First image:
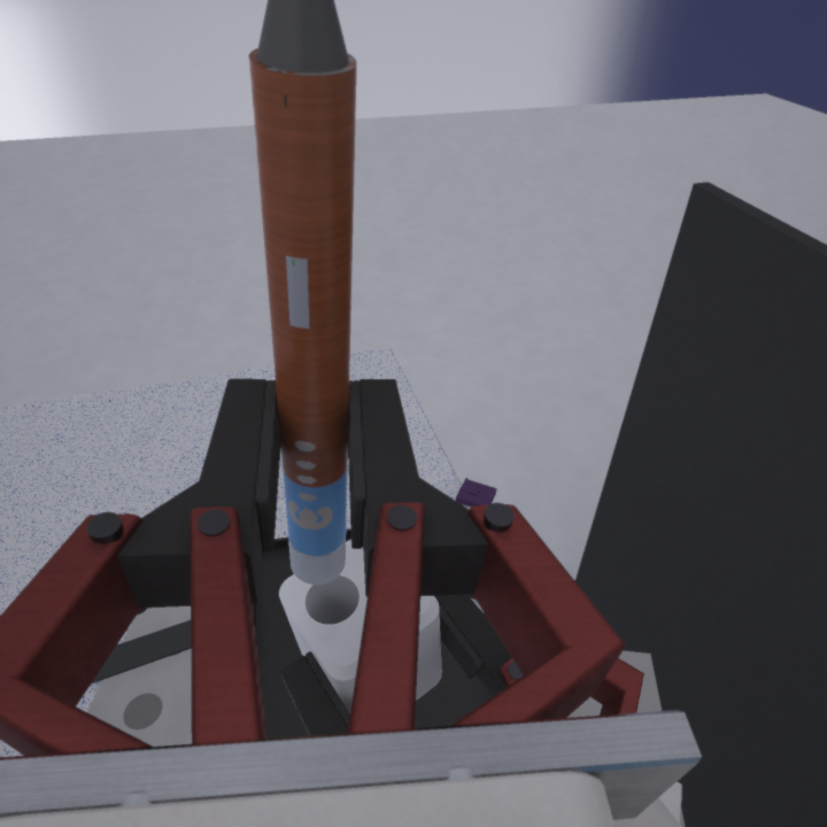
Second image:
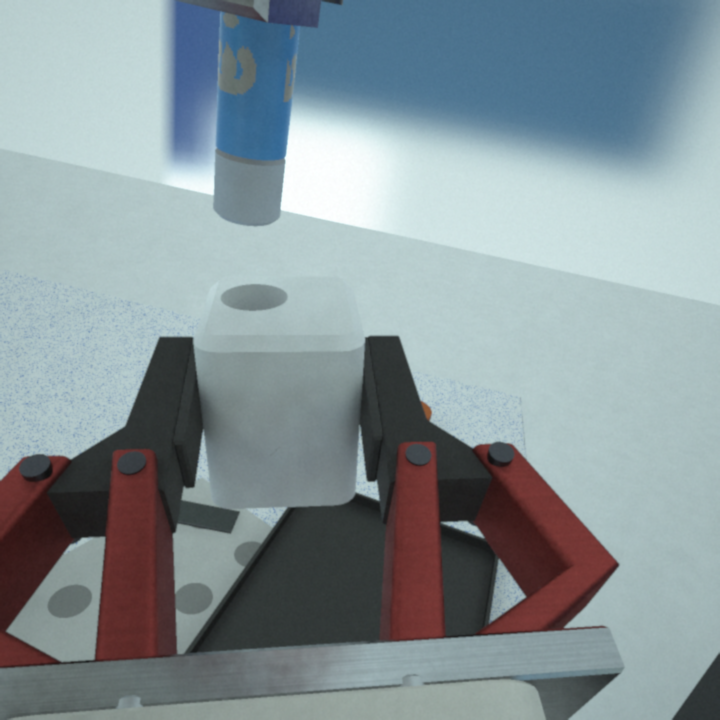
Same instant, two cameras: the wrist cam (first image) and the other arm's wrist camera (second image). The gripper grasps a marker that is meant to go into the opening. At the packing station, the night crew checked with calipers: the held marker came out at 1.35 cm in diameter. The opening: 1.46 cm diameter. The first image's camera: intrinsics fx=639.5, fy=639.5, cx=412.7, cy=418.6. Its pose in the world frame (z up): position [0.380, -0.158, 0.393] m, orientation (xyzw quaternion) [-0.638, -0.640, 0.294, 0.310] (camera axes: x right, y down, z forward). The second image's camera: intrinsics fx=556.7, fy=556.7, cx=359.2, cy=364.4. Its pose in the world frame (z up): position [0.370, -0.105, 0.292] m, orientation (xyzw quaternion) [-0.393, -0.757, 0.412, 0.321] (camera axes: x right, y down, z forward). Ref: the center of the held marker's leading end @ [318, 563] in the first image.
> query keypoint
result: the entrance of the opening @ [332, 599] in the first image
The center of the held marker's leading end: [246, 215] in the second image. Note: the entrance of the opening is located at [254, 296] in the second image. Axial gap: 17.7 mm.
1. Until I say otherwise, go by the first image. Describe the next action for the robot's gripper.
Tilt the marker's tail end 8° left, pivoting on its leading end. Move the marker 0.9 mm right. Then push it straight in.
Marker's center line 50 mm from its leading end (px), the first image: [314, 419]
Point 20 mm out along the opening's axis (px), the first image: [320, 558]
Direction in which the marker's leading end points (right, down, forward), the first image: [-0.09, 0.72, 0.69]
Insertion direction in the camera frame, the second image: [-0.05, 0.86, 0.51]
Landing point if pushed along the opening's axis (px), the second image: [251, 295]
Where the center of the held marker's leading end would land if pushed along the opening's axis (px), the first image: [328, 599]
